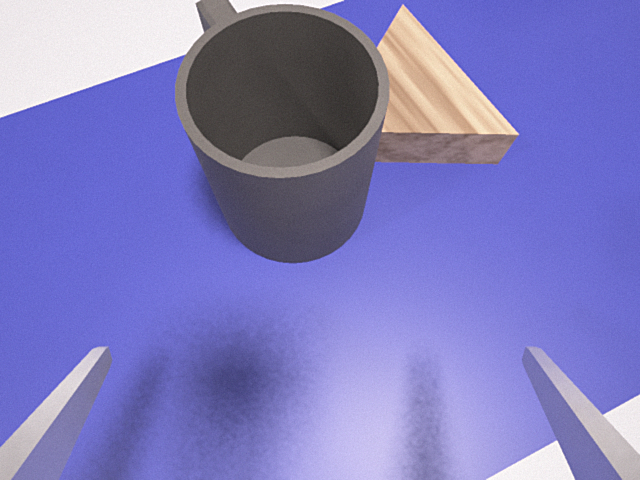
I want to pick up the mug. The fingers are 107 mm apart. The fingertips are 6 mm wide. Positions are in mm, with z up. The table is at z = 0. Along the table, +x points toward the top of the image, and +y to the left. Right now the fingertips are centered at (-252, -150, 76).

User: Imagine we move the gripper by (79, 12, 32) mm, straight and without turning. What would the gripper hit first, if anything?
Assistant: Nothing

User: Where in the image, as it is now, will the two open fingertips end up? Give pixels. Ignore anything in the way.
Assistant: (63, 23) and (478, 24)

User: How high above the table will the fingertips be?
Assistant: 108 mm

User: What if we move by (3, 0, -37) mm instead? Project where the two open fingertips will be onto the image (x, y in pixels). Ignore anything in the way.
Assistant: (159, 359) and (476, 359)

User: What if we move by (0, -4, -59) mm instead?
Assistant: (185, 374) and (468, 374)
